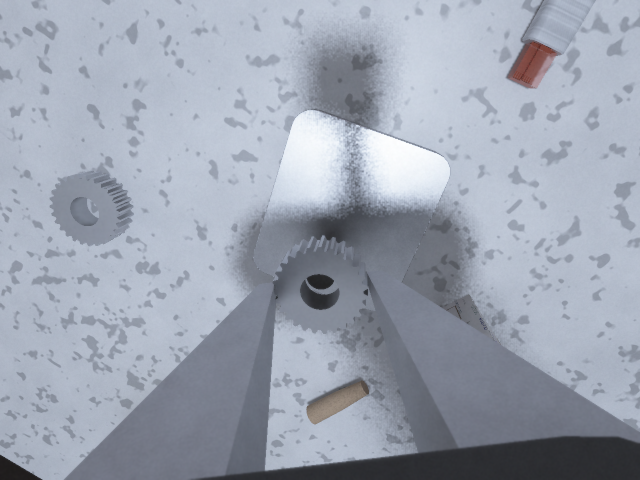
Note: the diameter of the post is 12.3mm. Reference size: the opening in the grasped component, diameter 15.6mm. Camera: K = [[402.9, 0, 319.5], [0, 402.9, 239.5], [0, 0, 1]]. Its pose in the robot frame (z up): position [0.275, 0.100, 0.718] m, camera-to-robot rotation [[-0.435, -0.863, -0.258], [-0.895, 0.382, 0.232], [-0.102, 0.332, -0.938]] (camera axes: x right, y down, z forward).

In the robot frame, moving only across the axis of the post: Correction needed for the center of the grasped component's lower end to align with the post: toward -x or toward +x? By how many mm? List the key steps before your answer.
Move to the right ≈ -1.3 mm, along [-0.61, -0.79, 0.00]
Move further from the camera ≈ 0.4 mm, along [-0.79, 0.61, 0.00]
x: -1.3 × -0.61 + 0.4 × -0.79 = 0.5 mm
=> +x, 0.5 mm
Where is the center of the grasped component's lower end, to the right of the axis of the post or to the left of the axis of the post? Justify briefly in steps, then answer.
Leading end at x=323, y=278, post at x=320, y=276
Gap along the axis ≈ 1.5 mm
Pushed straight on, it lands at x=323, y=276
Its miss has a component of 2.9 px to the right
Scale that way ≈ 2.33 px/mm
Offset = 2.9 / 2.33 = 1.2 mm
=> right
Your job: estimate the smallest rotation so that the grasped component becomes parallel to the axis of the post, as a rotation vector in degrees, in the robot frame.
[1, 0, 0]
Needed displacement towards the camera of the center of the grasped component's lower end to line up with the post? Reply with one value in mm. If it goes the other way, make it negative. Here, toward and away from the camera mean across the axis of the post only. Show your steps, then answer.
Leading end at x=323, y=278, post at x=320, y=276
Gap along the axis ≈ 1.5 mm
Pushed straight on, it lands at x=323, y=276
Its miss has a component of 0.8 px nearer to the camera
Scale that way ≈ 2.12 px/mm
Offset = 0.8 / 2.12 = 0.4 mm
=> -0.4
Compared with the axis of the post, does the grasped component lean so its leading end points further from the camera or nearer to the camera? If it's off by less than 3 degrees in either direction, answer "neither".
neither
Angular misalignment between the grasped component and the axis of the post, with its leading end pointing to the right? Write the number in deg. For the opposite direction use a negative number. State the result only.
1
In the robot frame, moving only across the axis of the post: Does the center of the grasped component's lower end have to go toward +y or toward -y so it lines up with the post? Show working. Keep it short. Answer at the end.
Move to the right ≈ -1.3 mm, along [-0.61, -0.79, 0.00]
Move further from the camera ≈ 0.4 mm, along [-0.79, 0.61, 0.00]
y: -1.3 × -0.79 + 0.4 × 0.61 = 1.3 mm
=> +y
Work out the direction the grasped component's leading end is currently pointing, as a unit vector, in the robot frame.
[0.00, -0.01, -1.00]
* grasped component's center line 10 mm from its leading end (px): x=320, y=288
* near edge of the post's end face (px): x=323, y=263
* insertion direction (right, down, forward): [0.10, -0.33, 0.94]
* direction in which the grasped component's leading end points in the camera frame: [0.11, -0.33, 0.94]
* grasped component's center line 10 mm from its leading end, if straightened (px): x=320, y=288
